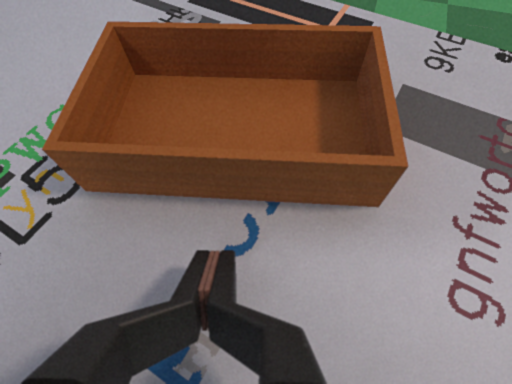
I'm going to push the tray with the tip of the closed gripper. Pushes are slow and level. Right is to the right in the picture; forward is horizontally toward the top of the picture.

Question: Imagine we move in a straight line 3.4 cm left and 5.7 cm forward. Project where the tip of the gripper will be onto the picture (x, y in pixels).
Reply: (148, 140)

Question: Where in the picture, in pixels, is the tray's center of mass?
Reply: (235, 115)

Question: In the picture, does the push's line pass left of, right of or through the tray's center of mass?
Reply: Left of it

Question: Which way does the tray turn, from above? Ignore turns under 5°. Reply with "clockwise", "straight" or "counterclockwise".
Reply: clockwise

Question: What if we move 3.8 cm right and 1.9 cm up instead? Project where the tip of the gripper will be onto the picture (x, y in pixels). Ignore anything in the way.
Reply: (337, 250)

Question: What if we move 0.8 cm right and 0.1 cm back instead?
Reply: (240, 272)
